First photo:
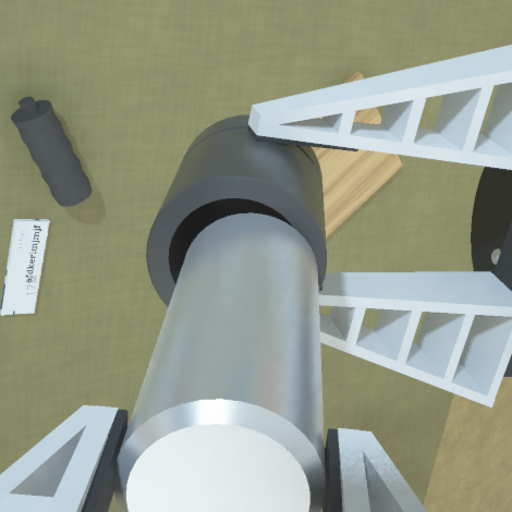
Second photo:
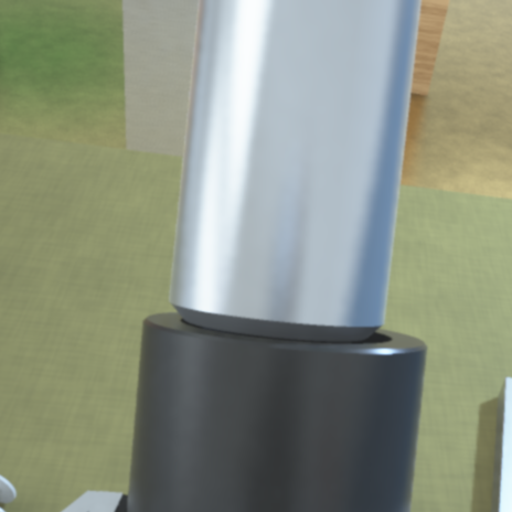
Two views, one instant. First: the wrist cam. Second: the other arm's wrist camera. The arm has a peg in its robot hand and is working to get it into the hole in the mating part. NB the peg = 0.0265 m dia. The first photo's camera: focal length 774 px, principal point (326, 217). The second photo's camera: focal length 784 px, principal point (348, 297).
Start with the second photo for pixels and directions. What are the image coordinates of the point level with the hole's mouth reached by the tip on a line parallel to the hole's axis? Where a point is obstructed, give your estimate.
(276, 329)
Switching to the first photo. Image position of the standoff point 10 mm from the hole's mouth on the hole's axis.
(232, 284)
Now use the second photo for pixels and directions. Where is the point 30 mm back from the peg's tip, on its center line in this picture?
(302, 83)
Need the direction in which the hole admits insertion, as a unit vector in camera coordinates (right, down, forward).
[-0.10, 0.99, 0.05]
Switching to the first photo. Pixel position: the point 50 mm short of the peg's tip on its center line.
(228, 428)
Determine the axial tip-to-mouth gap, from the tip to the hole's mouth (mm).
0 mm
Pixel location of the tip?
(251, 271)
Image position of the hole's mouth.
(236, 261)
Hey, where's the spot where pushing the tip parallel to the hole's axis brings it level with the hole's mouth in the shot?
(251, 270)
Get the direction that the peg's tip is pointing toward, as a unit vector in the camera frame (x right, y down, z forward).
[-0.03, -0.37, 0.93]
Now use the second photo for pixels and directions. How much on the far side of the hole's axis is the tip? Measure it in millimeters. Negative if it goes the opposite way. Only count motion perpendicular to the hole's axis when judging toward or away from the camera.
-3
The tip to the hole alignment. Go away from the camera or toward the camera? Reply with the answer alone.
Away
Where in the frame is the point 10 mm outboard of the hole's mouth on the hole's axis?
(294, 250)
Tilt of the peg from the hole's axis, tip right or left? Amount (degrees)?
Left, 1 degree
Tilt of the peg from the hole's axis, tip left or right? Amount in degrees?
Left, 1 degree
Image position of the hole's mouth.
(287, 328)
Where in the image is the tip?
(276, 327)
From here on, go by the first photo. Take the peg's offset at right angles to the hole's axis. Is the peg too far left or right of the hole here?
right
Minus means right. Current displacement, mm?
-3 mm
